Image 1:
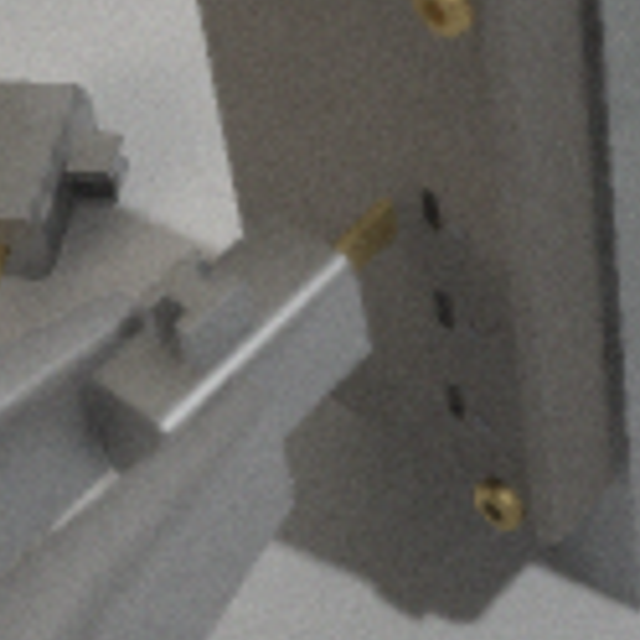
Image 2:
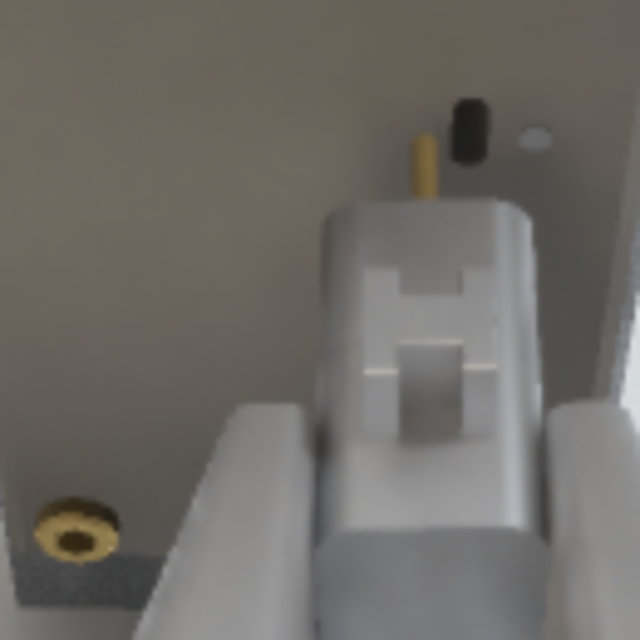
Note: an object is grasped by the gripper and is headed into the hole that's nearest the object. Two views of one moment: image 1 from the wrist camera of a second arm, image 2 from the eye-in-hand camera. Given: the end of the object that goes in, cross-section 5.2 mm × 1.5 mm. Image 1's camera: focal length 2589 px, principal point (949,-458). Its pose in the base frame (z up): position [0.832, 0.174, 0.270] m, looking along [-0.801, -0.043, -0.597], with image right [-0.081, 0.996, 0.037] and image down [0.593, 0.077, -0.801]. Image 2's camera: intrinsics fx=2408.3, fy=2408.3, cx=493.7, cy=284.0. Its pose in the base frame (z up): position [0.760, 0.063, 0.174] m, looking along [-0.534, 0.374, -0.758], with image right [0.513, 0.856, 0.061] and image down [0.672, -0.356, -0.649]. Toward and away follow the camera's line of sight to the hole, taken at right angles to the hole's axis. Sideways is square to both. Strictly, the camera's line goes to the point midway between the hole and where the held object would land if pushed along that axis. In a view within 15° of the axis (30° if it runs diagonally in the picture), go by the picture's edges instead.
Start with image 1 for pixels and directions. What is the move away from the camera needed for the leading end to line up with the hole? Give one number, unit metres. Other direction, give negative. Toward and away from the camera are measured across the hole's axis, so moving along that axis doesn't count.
-0.001

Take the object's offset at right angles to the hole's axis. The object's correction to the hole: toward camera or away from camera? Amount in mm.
Toward camera, 1 mm.
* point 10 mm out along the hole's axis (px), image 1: (355,281)

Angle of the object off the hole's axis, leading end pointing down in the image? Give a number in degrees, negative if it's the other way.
-1
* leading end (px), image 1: (390,215)
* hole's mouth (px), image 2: (470,132)
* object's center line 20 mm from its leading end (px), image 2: (429,433)

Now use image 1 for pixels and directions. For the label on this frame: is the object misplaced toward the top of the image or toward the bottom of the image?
Top

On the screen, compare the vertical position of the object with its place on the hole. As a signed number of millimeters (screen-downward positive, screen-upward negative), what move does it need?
+2 mm
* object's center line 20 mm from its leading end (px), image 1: (234,362)
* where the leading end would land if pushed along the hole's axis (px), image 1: (410,196)

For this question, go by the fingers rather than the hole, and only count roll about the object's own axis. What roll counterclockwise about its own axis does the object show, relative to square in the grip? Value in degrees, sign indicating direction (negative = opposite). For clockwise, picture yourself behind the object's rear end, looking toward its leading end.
0

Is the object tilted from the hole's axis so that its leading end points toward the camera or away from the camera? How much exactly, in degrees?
0 degrees

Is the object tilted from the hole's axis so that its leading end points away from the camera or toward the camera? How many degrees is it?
0 degrees
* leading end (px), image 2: (424,162)
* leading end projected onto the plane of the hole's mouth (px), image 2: (425,130)
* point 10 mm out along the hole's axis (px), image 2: (471,257)
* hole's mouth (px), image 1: (431,210)

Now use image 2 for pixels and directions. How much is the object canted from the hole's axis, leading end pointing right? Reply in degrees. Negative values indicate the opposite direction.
-1

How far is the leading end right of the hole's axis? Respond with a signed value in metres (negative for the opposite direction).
-0.003

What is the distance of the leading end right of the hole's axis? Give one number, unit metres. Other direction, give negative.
-0.003
